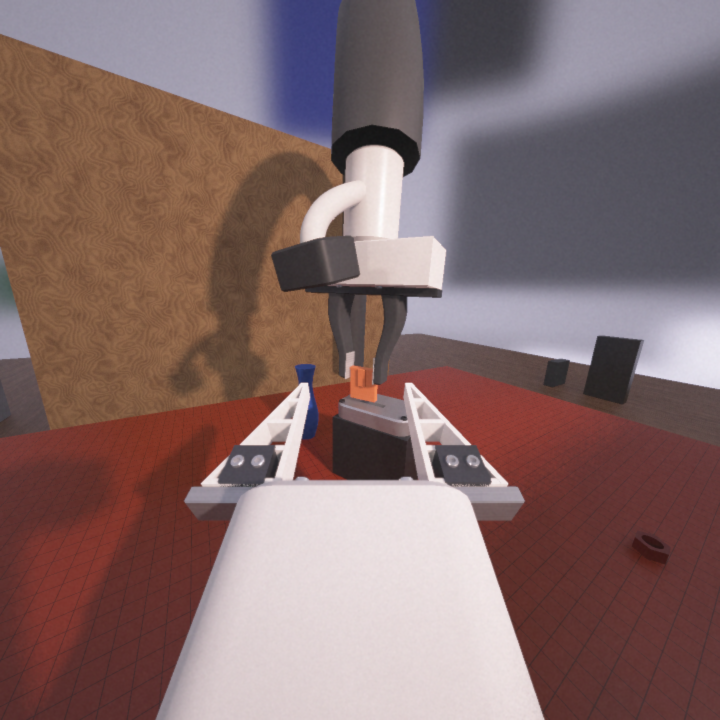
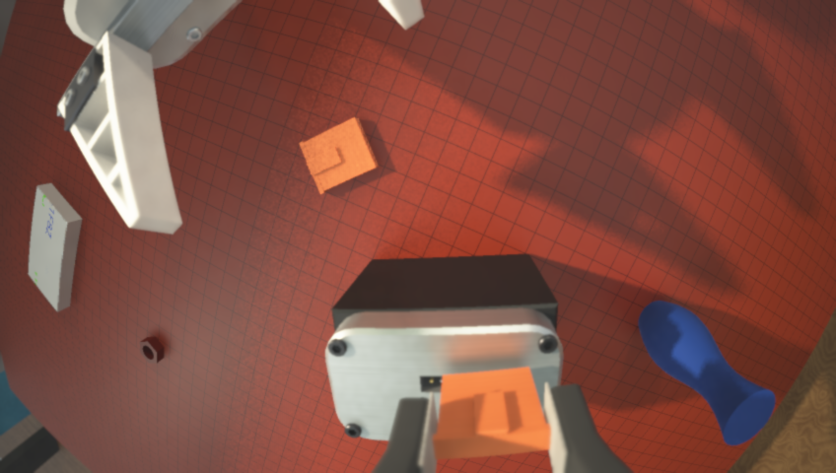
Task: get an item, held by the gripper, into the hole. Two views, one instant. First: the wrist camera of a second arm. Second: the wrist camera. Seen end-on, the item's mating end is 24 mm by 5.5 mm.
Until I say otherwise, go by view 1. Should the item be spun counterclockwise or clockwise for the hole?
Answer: Clockwise
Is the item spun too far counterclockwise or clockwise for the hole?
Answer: Counterclockwise
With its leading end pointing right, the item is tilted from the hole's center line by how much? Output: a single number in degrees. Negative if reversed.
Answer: 1
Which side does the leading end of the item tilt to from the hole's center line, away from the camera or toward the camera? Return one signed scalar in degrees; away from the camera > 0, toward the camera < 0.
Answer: 2
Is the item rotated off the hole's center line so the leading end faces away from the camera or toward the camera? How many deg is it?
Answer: 2° away
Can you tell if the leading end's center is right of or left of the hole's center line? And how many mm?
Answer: 8.3 mm left
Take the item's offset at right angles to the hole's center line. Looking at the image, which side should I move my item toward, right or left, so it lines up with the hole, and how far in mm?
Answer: Right, 8.3 mm
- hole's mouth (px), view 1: [372, 403]
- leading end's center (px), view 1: [363, 398]
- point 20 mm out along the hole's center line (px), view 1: [373, 382]
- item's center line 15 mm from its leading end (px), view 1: [363, 383]
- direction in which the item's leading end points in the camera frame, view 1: [0.00, 0.97, 0.26]
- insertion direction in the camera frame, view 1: [-0.03, 0.97, 0.24]
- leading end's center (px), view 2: [486, 379]
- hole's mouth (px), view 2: [461, 384]
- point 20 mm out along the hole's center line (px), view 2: [460, 427]
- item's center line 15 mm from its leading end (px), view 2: [489, 410]
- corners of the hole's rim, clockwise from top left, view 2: [419, 376], [503, 374], [502, 390], [420, 392]
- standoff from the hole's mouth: 4.2 mm
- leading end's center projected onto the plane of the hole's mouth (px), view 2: [485, 371]
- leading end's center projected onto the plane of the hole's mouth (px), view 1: [363, 403]
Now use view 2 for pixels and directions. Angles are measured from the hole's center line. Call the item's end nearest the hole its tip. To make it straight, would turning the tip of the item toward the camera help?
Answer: Yes
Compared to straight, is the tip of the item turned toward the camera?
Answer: No
